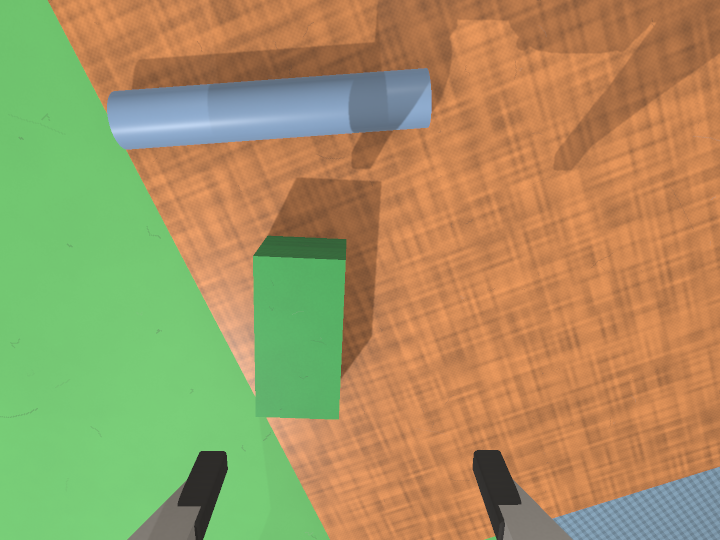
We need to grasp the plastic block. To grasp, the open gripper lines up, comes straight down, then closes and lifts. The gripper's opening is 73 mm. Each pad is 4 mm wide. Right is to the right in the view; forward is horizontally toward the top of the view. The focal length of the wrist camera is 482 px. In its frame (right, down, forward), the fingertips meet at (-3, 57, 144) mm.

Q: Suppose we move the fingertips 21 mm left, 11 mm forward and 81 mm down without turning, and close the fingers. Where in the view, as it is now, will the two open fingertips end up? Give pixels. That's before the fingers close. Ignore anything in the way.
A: (224, 317) and (386, 317)

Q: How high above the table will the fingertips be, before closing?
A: 19 mm

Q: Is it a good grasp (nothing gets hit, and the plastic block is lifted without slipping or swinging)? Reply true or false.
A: true

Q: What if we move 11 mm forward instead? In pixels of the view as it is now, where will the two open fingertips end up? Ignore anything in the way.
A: (224, 430) and (475, 429)

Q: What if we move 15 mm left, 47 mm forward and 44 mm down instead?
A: (203, 266) and (409, 267)

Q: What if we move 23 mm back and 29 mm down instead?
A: (252, 459) and (450, 458)

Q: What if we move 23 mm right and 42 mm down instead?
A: (315, 385) and (506, 385)
